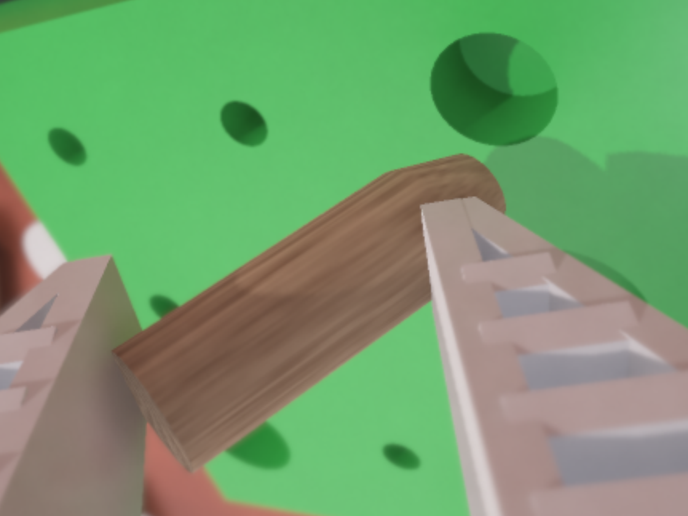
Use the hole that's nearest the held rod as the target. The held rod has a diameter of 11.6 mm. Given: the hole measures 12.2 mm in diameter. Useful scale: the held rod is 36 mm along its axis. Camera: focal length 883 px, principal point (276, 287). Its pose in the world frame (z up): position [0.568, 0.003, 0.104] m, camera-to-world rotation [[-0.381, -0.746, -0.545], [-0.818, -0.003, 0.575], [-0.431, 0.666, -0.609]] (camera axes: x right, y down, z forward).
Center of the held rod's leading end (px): (475, 189)
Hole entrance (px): (492, 91)
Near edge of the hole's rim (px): (517, 39)
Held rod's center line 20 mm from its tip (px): (304, 306)
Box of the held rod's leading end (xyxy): [446, 153, 505, 224]
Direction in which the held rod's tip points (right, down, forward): [0.79, -0.53, 0.31]
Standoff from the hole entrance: 8 mm
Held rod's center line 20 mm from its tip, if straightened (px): (399, 343)
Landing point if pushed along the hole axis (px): (501, 137)
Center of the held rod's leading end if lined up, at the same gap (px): (464, 143)
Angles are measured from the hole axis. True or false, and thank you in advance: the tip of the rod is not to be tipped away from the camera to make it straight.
False
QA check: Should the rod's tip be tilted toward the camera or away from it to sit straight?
The tip should be tilted 14° away from the camera.
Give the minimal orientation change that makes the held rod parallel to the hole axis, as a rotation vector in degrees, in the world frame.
[28, -4, 0]
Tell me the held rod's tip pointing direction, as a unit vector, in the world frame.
[-0.07, -0.47, -0.88]
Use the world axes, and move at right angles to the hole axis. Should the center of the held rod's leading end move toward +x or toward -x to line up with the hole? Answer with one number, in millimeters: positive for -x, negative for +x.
-5
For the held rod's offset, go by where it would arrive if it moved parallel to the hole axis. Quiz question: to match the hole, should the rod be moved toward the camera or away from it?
Toward it
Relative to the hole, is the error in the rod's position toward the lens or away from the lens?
Away from the lens
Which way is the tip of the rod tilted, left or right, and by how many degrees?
Right, 25 degrees
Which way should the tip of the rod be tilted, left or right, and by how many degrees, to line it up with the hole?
Left, 25 degrees
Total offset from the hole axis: 5 mm
